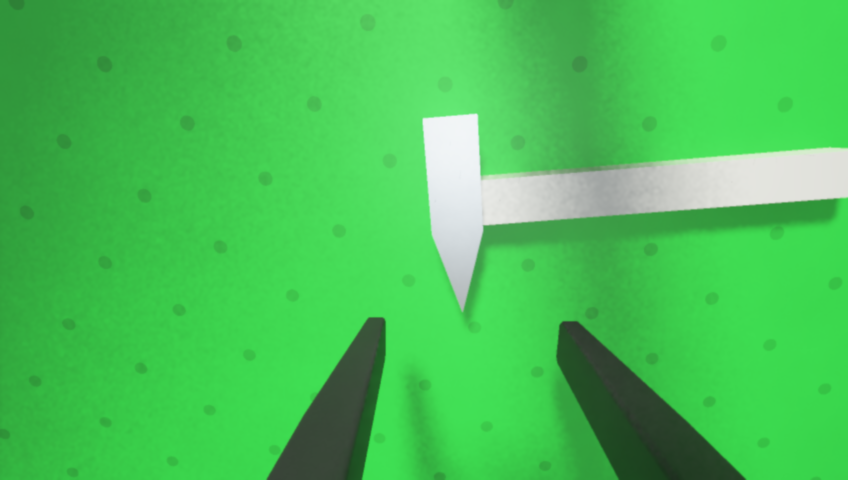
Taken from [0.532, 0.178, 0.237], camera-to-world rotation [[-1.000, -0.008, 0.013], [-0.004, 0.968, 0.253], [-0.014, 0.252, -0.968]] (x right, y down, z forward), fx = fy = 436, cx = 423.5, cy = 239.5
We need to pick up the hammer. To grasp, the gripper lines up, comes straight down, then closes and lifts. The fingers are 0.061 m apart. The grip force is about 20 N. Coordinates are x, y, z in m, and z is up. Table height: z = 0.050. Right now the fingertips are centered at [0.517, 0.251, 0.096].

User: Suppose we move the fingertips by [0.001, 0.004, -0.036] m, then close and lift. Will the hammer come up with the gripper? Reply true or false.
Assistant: true
